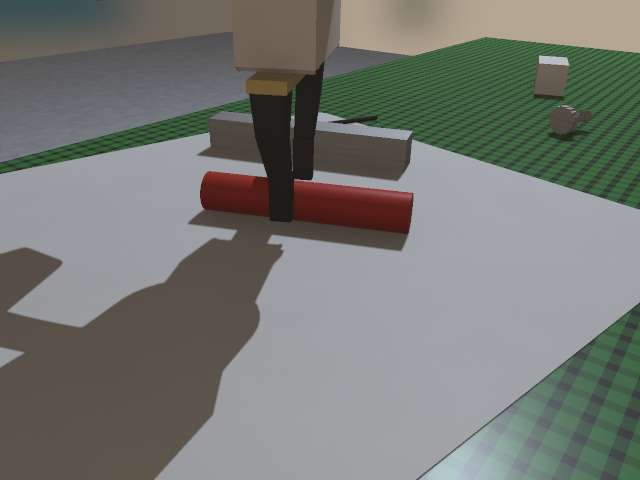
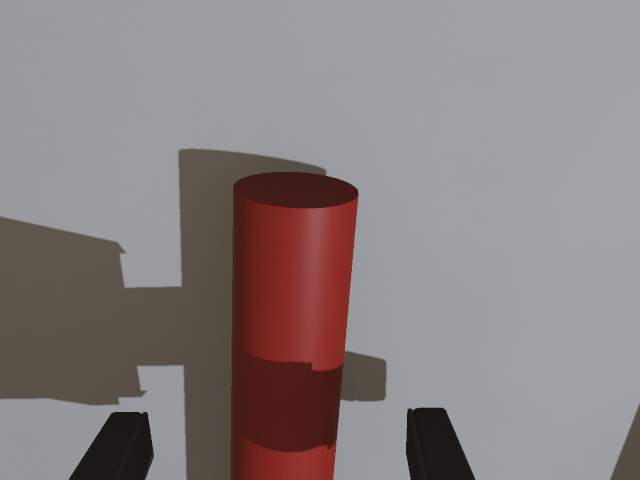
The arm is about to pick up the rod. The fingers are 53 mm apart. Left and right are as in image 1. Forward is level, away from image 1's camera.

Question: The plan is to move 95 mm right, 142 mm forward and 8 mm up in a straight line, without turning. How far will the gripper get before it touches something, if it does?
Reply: About 18 mm
